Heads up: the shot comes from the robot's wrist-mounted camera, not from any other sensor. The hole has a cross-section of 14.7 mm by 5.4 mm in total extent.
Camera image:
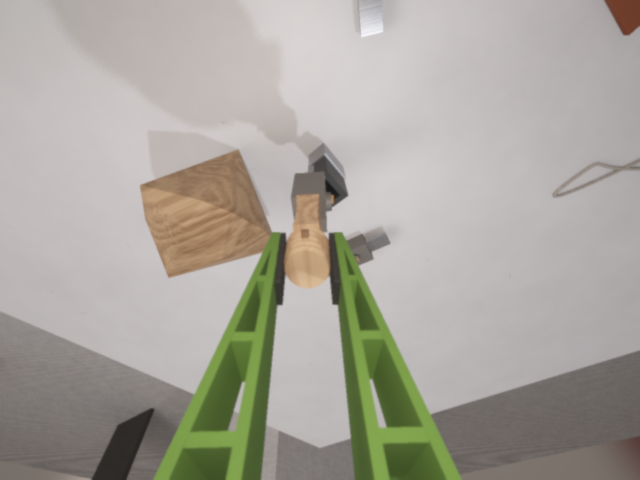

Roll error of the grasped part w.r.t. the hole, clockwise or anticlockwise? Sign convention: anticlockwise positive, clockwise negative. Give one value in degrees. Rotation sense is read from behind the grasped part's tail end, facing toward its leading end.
-36

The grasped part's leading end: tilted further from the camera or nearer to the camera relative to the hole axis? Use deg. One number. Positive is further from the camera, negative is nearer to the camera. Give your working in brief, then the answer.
Leading end at [311, 174]
50 mm back along its center line: [309, 219]
If it were straight, that would be at [313, 217]
The difference has a component of 1.2 px further from the camera
At about 1.77 px/mm, that's 1.2 / 1.77 = 0.7 mm
Its tail end leans asin(0.7 / 50) = 1° that way, so its leading end points nearer to the camera
So: -1

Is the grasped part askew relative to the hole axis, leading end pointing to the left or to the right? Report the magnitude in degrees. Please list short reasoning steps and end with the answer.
Leading end at [311, 174]
50 mm back along its center line: [309, 219]
If it were straight, that would be at [313, 217]
The difference has a component of 3.9 px to the left
At about 2.07 px/mm, that's 3.9 / 2.07 = 1.9 mm
Its tail end leans asin(1.9 / 50) = 2° that way, so its leading end points to the right
So: Right, 2°

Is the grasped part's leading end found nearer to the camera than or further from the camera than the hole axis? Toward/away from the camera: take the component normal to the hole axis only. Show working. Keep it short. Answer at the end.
Leading end at [311, 174], hole at [330, 189]
Gap along the axis ≈ 0.3 mm
Pushed straight in, it lands at [311, 174]
Its miss has a component of 16.9 px nearer to the camera
Scale that way ≈ 1.45 px/mm
Offset = 16.9 / 1.45 = 11.7 mm
So: Nearer
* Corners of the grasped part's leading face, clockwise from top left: [308, 165], [313, 165], [315, 183], [309, 184]
